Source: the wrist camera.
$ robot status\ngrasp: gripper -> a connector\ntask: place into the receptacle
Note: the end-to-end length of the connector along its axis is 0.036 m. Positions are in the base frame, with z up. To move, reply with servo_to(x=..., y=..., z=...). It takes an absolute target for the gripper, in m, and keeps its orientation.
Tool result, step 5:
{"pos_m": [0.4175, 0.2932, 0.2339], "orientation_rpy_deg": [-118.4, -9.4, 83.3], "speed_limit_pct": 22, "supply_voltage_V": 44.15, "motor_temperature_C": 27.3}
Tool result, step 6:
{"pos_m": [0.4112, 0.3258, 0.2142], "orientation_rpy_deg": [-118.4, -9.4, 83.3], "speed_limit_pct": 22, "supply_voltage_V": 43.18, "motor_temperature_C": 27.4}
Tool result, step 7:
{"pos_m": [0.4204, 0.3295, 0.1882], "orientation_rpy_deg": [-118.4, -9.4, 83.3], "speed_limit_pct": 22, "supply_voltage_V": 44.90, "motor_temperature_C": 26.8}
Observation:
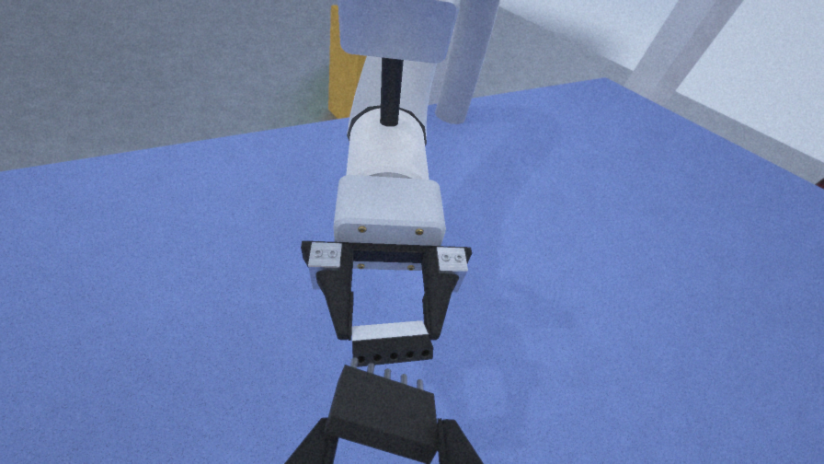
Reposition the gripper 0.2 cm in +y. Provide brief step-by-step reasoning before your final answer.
Now at [0.4204, 0.3295, 0.1882]
Move by [0.0000, 0.0020, 0.0000]
x: 0.4204 + 0.0000 = 0.4204
y: 0.3295 + 0.0020 = 0.3315
z: 0.1882 + 0.0000 = 0.1882
Final answer: servo_to(x=0.4204, y=0.3315, z=0.1882)

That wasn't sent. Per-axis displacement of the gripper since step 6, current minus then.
[0.0092, 0.0037, -0.0260]
